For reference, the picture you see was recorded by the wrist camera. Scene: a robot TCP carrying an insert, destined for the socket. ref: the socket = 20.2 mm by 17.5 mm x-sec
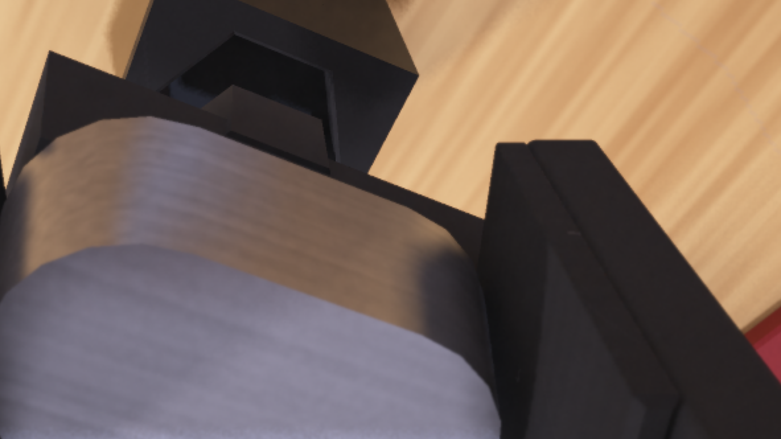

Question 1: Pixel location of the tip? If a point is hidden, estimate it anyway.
(245, 158)
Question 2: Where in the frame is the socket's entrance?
(248, 131)
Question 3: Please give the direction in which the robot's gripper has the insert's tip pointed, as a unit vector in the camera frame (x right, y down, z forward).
[0.00, -0.53, 0.85]
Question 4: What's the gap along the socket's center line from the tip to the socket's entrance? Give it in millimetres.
6.9 mm
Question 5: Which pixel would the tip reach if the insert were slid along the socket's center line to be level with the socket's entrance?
(245, 129)
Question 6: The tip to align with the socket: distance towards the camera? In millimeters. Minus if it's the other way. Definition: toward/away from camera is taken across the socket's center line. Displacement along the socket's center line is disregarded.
-0.2
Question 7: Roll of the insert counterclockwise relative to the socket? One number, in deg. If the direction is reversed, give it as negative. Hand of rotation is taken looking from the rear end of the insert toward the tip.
0
